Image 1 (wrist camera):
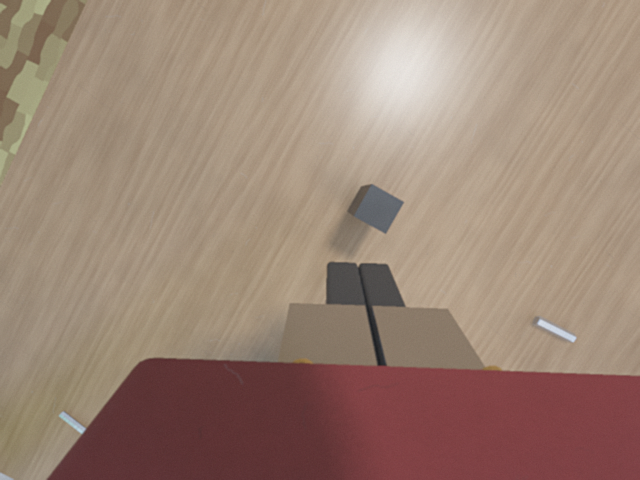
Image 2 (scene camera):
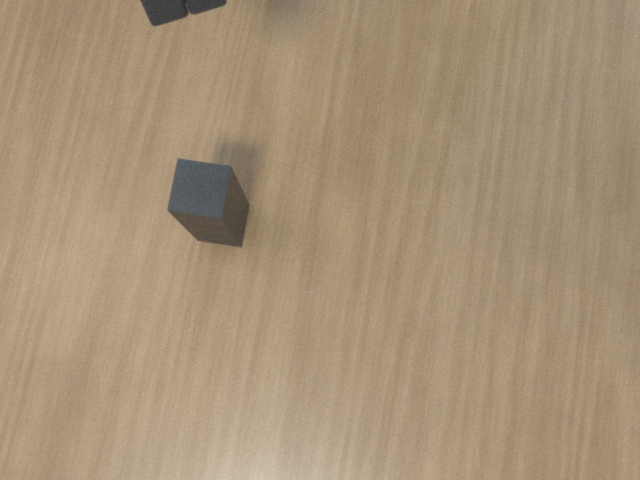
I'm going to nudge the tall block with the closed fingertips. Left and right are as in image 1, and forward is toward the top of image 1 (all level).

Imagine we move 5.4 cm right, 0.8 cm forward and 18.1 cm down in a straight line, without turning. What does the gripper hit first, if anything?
The tall block
